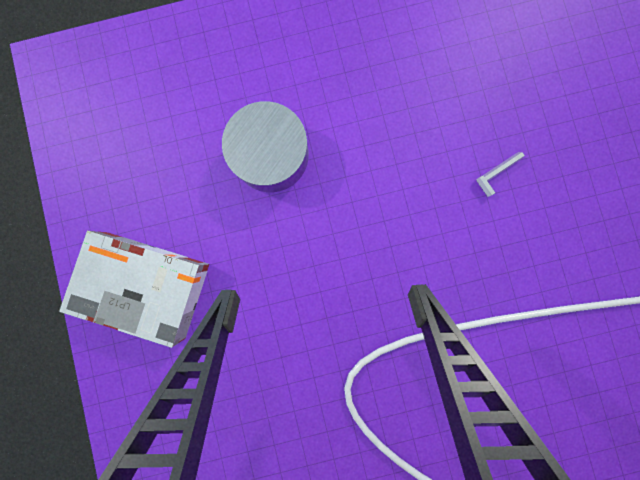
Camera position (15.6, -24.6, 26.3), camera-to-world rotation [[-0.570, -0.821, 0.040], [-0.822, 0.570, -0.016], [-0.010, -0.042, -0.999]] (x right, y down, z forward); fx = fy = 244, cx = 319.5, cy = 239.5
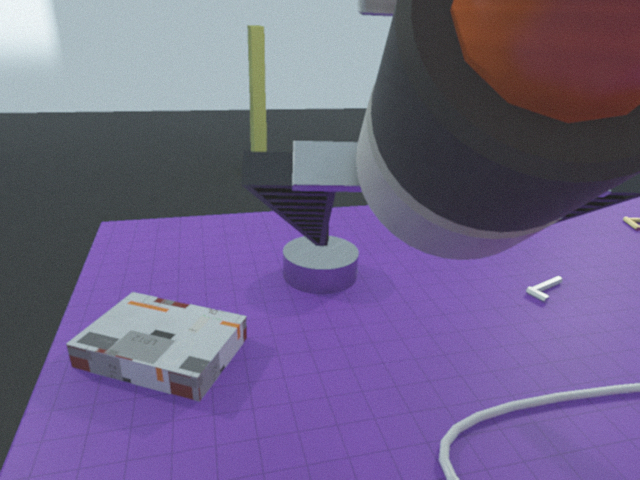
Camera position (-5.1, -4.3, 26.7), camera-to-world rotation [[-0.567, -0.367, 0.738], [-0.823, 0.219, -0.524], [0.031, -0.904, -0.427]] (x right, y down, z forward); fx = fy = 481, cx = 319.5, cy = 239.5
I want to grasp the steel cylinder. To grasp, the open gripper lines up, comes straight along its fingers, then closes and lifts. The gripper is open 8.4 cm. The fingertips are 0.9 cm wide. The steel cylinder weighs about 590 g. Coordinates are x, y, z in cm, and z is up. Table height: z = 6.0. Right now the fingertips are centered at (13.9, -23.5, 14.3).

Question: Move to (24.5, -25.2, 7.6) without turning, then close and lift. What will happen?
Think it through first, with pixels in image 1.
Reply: Open fingertips: (210, 155) and (317, 152)
Their height above the table: 1.6 cm
Way in: clear.
The fingers overlap it by 1.7 cm from their tips.
Width at the pads: 6.3 cm
Once gripped, the pads press on it about 5° from head-on.
Weight: about 590 g
Center of mass: (267, 149)
The pads can hold that.
Answer: It's held firmly, and lifts cleanly.

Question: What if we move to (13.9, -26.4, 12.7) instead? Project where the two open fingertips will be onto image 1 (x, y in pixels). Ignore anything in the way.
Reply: (290, 259) and (441, 255)

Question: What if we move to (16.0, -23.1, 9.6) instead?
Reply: (240, 260) and (363, 256)

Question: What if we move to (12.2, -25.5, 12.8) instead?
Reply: (294, 293) and (447, 289)
